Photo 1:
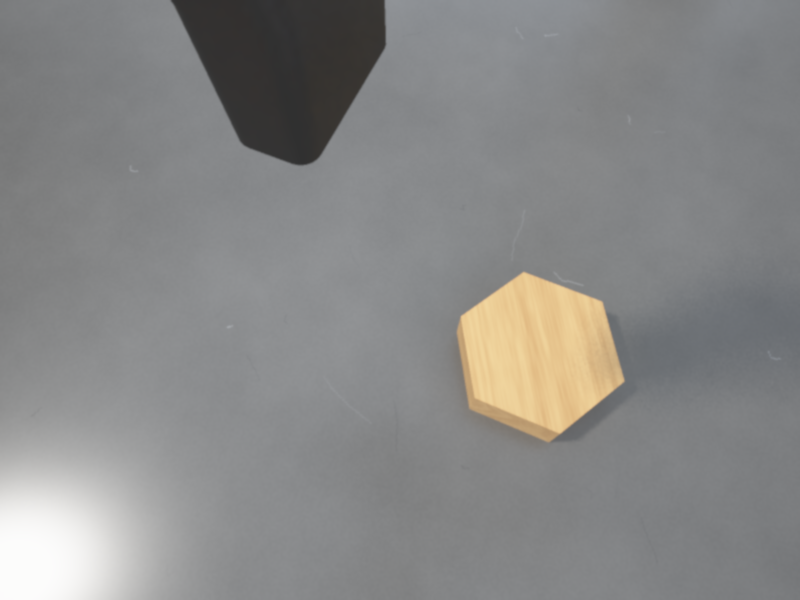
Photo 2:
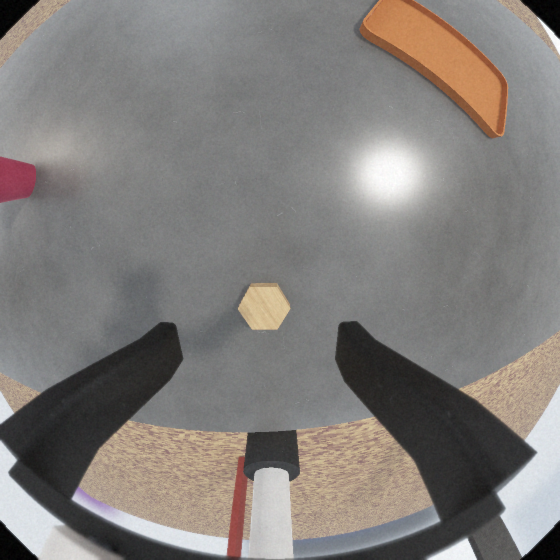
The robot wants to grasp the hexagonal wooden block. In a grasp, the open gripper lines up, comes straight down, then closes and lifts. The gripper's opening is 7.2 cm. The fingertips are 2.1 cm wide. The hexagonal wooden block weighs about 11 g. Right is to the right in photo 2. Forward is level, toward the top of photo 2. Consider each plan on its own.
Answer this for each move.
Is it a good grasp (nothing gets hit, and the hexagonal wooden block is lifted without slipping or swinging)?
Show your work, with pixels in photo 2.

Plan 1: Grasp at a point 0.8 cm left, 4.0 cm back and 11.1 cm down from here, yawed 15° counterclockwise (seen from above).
Open fingertips: [223, 329] and [295, 311]
Their height above the table: 0.3 cm
Way in: clear.
The fingers overlap it by 0.9 cm from their tips.
Width at the pads: 4.0 cm
Once gripped, the pads press on it about 5° from head-on.
Weight: about 11 g
Center of mass: [264, 306], 1.3 cm horizontally from the middle of where it's gripped
The pads can hold that.
Answer: Yes

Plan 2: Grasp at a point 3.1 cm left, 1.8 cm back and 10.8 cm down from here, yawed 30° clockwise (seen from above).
Open fingertips: [198, 281] and [267, 317]
Their height above the table: 0.6 cm
Way in: a finger hits the hexagonal wooden block at [274, 329].
Answer: No

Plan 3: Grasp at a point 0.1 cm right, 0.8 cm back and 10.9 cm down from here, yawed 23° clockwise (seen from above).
Open fingertips: [230, 275] and [304, 303]
Their height above the table: 0.5 cm
Way in: clear.
The fingers overlap it by 0.7 cm from their tips.
Width at the pads: 4.0 cm
Once gripped, the pads press on it head-on.
Weight: about 11 g
Center of mass: [264, 306], 1.3 cm horizontally from the middle of where it's gripped
The pads can hold that.
Answer: Yes

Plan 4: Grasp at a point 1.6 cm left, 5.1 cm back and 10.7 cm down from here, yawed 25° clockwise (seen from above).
Open fingertips: [216, 318] and [284, 346]
Their height above the table: 0.7 cm
Way in: clear.
The fingers overlap it by 0.5 cm from their tips.
They meet a corner or a slope.
That's too steep for friction to hold.
Answer: No

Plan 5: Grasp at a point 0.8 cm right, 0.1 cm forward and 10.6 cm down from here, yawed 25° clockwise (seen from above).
Open fingertips: [237, 263] and [311, 296]
Their height above the table: 0.8 cm
Way in: clear.
The fingers overlap it by 0.4 cm from their tips.
They only catch its edge, so the first finger pushes it aside.
Answer: No

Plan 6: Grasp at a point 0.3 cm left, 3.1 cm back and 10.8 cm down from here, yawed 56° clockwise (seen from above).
Open fingertips: [240, 282] and [285, 341]
Their height above the table: 0.6 cm
Way in: clear.
The fingers overlap it by 0.6 cm from their tips.
Width at the pads: 4.6 cm
Once gripped, the pads press on it head-on.
Weight: about 11 g
Center of mass: [264, 306], 0.4 cm horizontally from the middle of where it's gripped
The pads can hold that.
Answer: Yes
